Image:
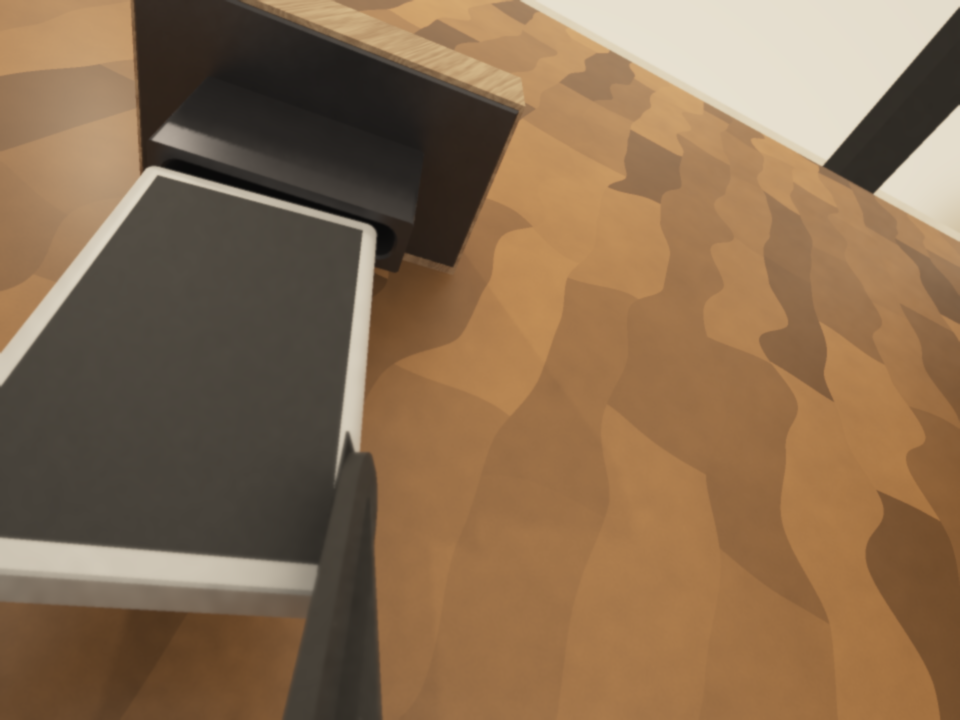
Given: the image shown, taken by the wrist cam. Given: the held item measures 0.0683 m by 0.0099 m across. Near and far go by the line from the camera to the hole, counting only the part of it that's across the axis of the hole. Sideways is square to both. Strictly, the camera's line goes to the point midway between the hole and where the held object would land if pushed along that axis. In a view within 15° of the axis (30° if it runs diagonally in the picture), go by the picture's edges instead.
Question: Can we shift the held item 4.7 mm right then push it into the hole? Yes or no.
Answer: No. Swing the held item's tail end 3 degrees left and 5 degrees to the far side, pivoting on its tip. Then make that move, and guide it straight in.
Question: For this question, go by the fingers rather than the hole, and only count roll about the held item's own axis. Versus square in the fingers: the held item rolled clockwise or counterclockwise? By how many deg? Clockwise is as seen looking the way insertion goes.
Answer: clockwise, 21 degrees
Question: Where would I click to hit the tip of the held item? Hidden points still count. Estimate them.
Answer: (266, 210)
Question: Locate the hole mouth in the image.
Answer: (284, 212)
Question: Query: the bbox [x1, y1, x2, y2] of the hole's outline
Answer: [163, 162, 393, 256]
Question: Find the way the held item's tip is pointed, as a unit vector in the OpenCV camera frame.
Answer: [-0.09, -0.68, 0.73]
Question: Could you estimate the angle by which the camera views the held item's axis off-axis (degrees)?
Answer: 31 degrees
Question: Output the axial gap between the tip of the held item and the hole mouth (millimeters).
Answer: 2.7 mm
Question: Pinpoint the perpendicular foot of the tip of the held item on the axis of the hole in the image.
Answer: (281, 217)
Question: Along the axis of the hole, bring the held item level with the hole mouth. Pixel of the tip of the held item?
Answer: (269, 205)
